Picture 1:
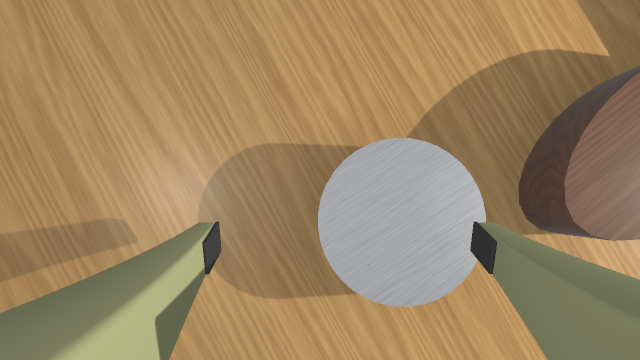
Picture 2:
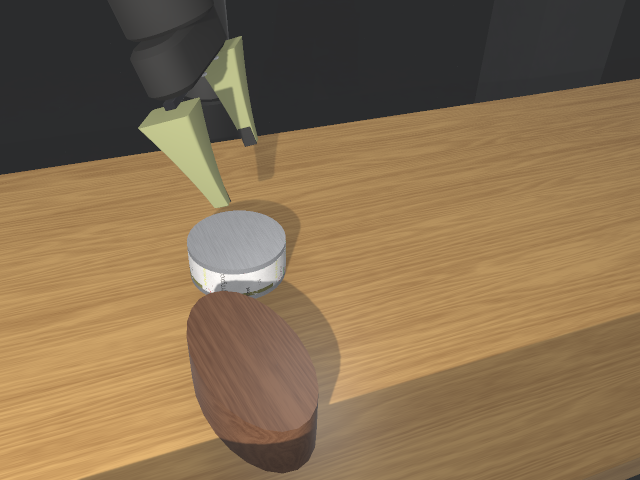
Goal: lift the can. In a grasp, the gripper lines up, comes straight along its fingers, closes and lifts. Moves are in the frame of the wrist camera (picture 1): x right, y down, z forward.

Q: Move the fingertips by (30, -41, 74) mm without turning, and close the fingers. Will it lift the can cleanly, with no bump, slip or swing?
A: No

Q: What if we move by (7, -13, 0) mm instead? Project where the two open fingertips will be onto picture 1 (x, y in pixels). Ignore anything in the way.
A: (239, 201) and (490, 201)

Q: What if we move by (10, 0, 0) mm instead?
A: (245, 236) and (496, 235)

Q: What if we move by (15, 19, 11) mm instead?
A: (263, 277) and (497, 277)

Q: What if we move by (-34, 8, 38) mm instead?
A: (170, 240) and (370, 240)

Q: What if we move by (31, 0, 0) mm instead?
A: (302, 236) and (553, 235)

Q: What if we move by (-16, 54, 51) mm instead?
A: (213, 326) and (401, 326)

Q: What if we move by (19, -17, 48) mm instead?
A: (281, 188) and (471, 188)

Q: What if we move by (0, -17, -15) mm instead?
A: (210, 194) and (490, 193)
